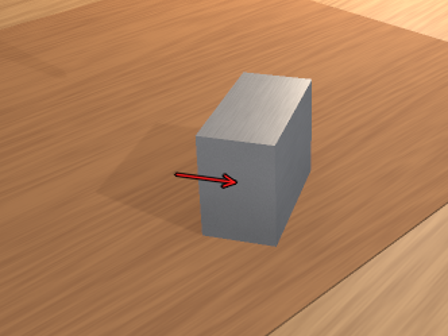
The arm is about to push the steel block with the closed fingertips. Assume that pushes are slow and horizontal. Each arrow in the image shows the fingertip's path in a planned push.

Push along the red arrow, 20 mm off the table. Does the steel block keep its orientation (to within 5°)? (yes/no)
no
